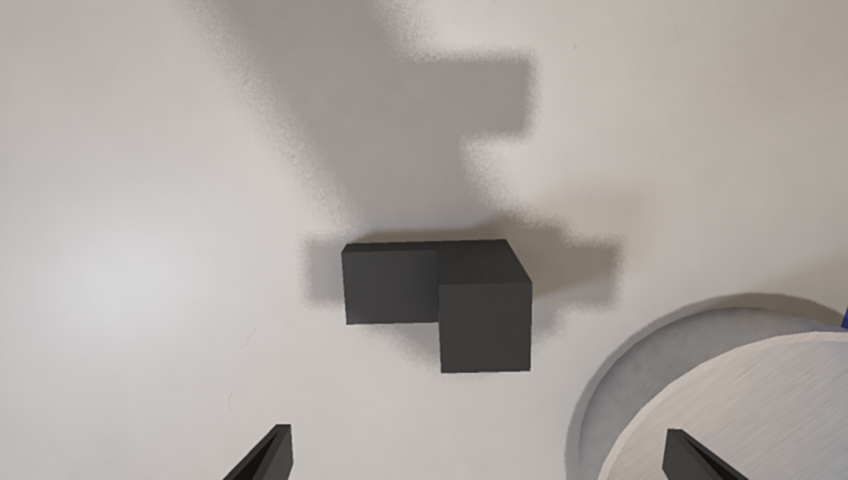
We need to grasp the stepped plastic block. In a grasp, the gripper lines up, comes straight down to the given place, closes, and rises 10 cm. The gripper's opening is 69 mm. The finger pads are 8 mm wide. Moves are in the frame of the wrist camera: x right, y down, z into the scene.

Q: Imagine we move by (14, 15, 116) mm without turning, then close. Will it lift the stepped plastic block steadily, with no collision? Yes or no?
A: No

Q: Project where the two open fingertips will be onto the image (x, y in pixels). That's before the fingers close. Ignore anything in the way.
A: (399, 367) and (566, 369)

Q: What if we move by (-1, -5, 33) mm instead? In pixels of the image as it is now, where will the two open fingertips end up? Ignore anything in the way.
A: (324, 370) and (599, 373)

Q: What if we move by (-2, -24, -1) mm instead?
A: (278, 315) and (655, 319)
